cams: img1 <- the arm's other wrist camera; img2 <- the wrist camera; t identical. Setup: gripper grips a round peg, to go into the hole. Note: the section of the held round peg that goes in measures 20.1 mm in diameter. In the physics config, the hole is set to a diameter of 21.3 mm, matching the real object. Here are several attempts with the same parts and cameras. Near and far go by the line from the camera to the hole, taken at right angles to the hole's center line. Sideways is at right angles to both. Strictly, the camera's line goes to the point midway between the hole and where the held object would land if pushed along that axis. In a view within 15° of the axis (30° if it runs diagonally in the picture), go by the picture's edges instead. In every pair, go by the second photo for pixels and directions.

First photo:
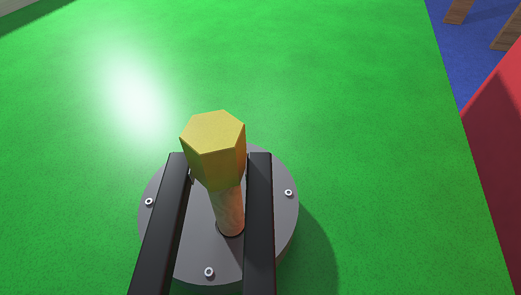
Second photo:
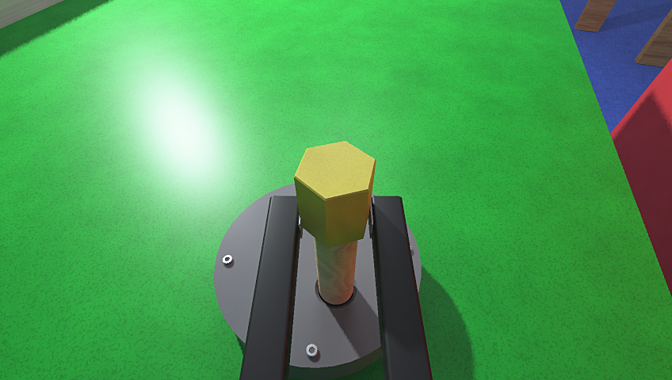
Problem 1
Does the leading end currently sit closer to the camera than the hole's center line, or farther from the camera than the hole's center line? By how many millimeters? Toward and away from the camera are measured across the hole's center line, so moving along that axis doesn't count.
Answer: 0.0 mm
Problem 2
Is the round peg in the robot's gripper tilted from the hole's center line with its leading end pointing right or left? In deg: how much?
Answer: 0 degrees
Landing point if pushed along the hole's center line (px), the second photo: [336, 287]
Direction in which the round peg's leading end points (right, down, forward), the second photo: [0.00, 0.65, 0.76]

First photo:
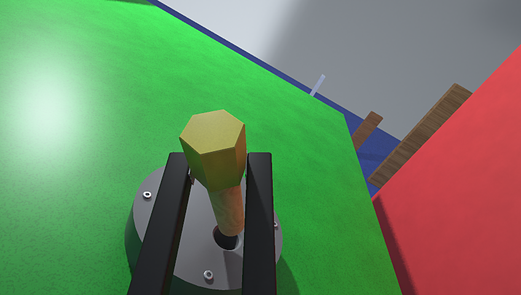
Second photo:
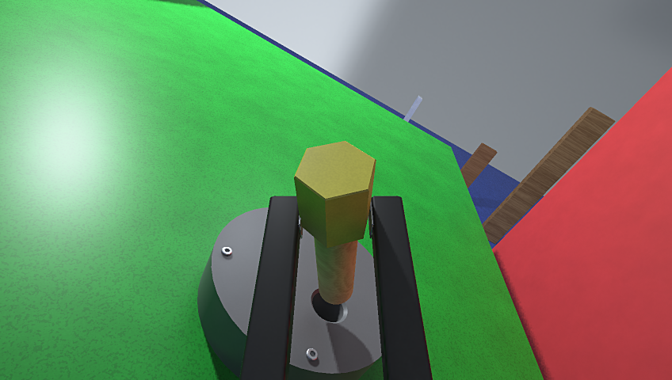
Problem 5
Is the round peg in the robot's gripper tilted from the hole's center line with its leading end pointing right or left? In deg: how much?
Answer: 14 degrees right
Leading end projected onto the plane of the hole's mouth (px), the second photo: [325, 302]
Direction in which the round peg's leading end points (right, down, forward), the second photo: [0.00, 0.65, 0.76]

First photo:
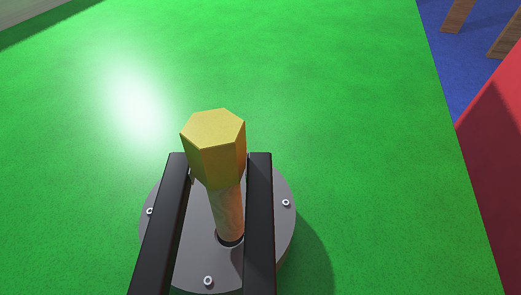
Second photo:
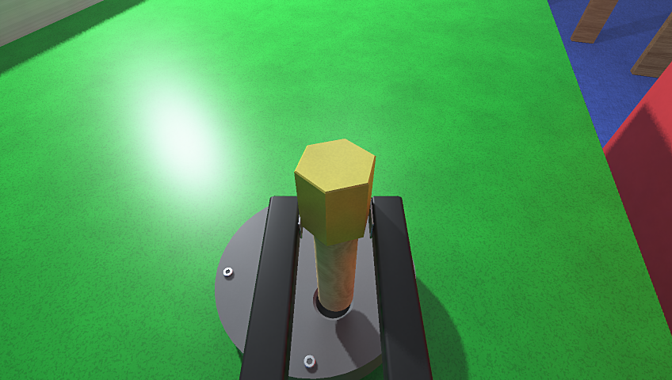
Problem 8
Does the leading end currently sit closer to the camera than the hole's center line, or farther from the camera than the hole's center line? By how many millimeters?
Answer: 1.5 mm closer
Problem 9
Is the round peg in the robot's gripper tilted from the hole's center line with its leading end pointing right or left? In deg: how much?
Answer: 0 degrees
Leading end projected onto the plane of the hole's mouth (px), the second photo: [335, 301]
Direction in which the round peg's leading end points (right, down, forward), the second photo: [0.00, 0.70, 0.72]

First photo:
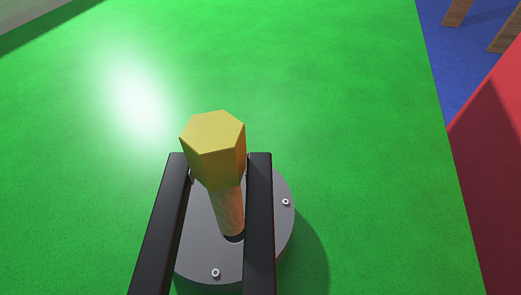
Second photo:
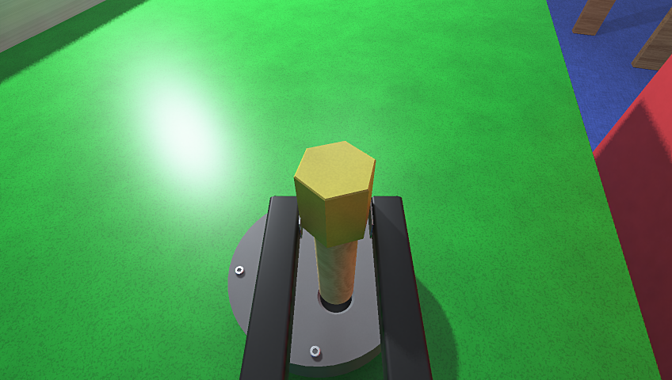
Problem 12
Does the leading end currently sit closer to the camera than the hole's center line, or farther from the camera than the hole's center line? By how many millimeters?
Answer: 6.3 mm closer
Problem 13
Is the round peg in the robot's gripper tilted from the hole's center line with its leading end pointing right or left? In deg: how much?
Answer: 0 degrees
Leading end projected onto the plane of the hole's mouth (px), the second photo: [336, 305]
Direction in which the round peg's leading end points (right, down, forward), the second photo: [0.00, 0.65, 0.76]

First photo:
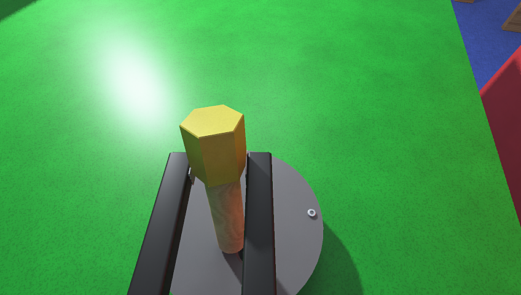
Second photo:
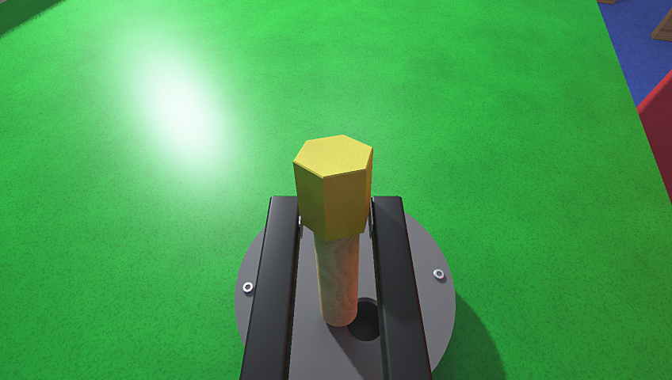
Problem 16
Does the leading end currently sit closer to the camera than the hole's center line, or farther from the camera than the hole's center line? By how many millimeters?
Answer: 2.1 mm farther
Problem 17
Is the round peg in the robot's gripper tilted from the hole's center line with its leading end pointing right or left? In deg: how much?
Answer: 4 degrees right
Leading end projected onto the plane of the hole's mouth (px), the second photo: [338, 310]
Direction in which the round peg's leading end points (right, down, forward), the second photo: [0.02, 0.79, 0.61]

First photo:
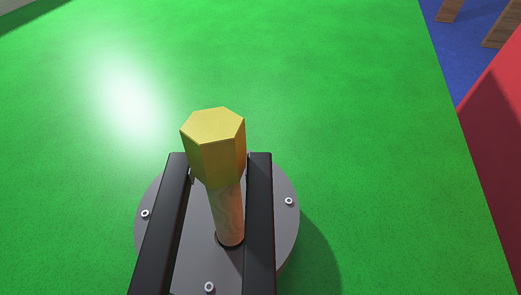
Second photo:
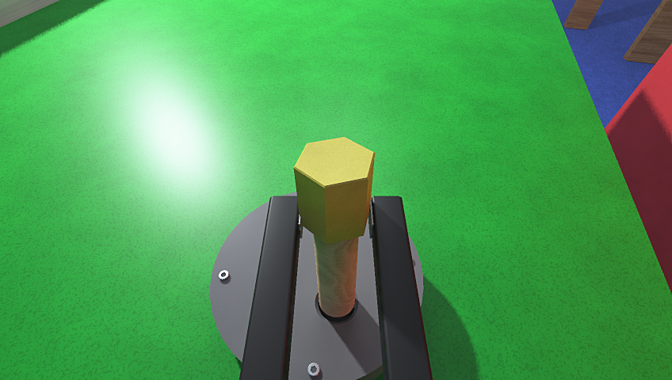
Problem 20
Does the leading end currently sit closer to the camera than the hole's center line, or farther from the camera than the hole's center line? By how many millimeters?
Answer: 0.5 mm farther
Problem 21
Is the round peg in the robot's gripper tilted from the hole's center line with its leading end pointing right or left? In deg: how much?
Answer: 0 degrees
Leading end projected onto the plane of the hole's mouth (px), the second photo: [336, 301]
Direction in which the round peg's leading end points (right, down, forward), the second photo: [0.01, 0.73, 0.68]
